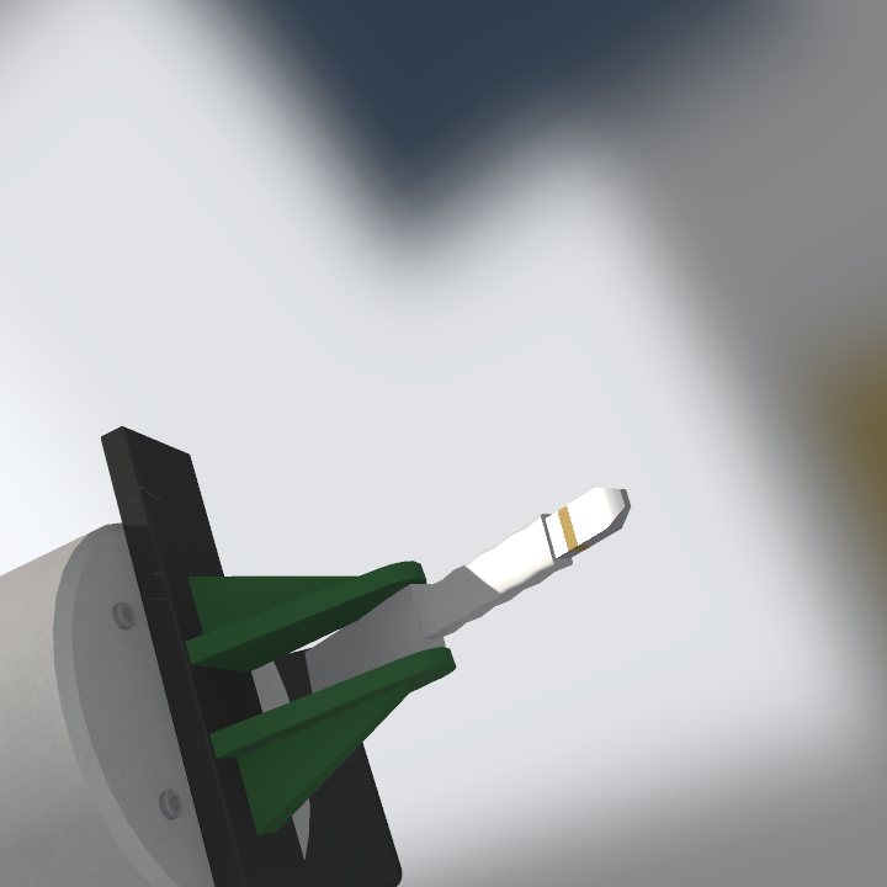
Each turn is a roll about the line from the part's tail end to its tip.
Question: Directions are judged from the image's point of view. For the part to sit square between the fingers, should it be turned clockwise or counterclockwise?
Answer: Counterclockwise
